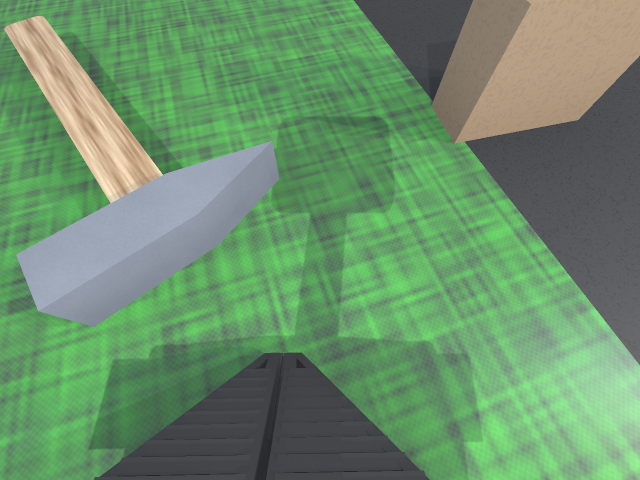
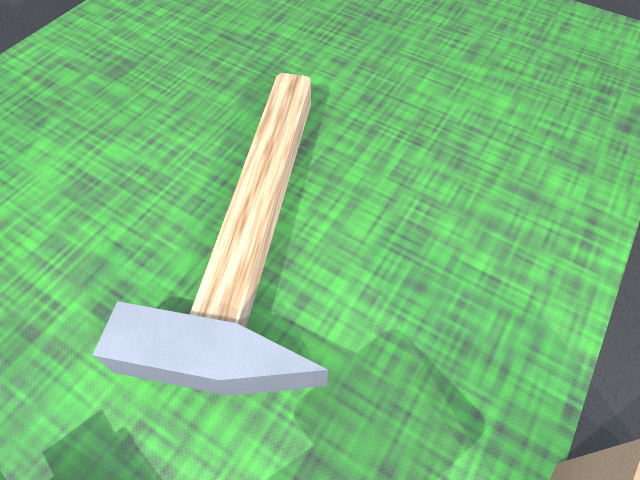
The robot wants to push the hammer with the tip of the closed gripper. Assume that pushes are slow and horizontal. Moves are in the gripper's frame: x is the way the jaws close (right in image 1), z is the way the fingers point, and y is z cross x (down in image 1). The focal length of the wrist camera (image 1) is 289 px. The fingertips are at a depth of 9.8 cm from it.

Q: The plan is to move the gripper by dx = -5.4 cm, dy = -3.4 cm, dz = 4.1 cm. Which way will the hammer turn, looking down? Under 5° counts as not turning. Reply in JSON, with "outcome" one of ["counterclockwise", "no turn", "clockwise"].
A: {"outcome": "no turn"}

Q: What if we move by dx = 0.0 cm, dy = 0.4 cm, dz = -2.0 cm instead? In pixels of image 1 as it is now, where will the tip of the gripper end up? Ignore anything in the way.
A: (277, 430)
